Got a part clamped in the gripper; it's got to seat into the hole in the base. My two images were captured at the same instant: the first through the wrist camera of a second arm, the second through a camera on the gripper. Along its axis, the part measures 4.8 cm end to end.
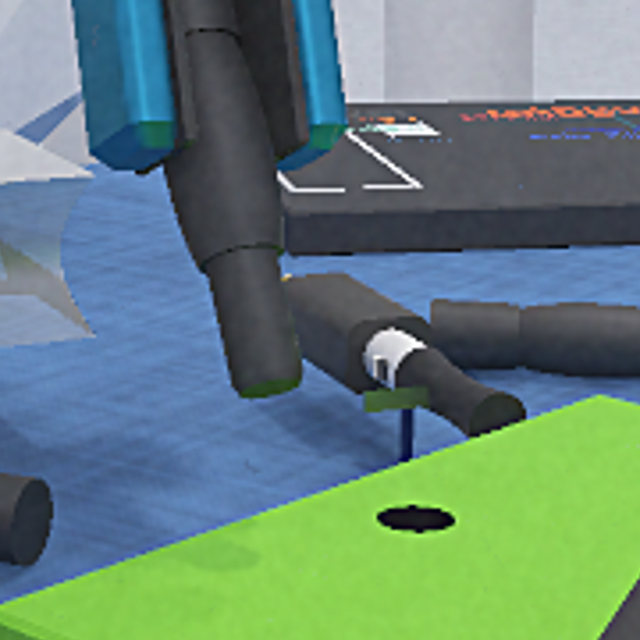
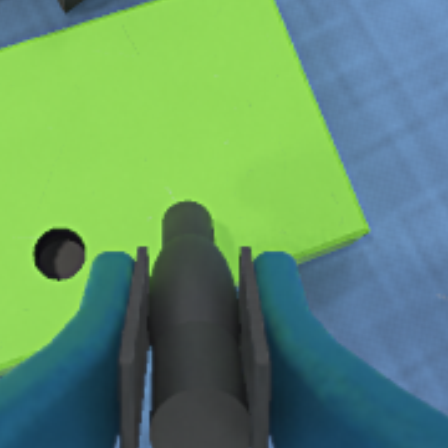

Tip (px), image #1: (270, 388)
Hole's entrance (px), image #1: (415, 518)
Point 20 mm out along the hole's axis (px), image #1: (423, 329)
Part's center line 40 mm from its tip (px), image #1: (183, 8)
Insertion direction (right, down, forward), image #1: [-0.03, 0.95, 0.30]
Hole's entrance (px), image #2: (59, 253)
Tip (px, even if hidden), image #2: (186, 221)
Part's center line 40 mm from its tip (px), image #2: (198, 384)
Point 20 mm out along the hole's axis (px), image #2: (53, 233)
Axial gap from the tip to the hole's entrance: 16.7 mm
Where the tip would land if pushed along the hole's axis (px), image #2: (179, 239)
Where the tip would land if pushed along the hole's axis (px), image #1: (267, 552)
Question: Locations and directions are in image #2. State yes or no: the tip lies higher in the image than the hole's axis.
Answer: Yes
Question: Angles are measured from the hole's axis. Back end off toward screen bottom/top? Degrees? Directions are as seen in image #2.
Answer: Toward screen bottom, 34°
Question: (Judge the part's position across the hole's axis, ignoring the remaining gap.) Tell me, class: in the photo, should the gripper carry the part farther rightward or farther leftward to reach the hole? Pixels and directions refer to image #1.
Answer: It should carry it farther rightward.
